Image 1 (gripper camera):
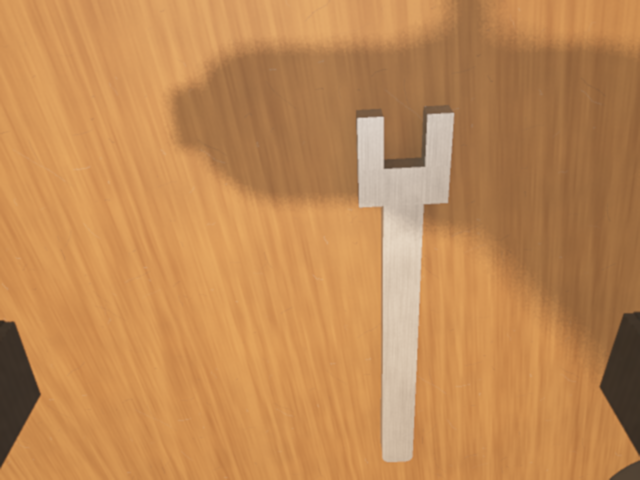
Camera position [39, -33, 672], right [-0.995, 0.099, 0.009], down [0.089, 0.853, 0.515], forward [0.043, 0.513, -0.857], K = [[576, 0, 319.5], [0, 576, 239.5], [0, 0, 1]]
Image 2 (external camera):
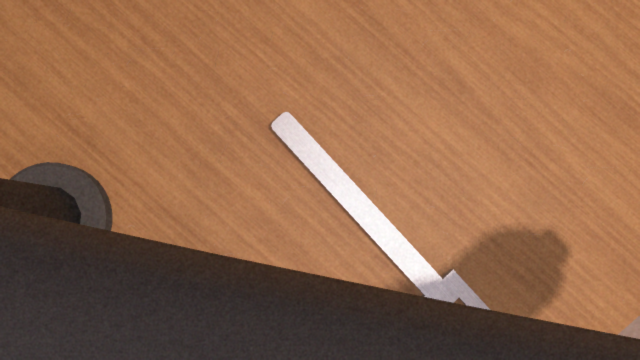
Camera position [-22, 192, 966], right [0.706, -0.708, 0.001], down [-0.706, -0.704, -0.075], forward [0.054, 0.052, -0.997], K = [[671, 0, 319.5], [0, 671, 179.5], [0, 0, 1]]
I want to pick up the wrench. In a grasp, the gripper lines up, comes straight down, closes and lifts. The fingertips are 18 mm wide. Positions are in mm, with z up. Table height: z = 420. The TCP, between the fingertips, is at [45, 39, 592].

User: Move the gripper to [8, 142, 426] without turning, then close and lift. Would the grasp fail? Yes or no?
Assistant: No

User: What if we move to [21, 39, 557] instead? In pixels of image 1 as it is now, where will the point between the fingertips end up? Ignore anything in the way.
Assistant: [420, 245]

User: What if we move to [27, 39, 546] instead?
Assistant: [392, 224]

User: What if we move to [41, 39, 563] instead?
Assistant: [339, 266]
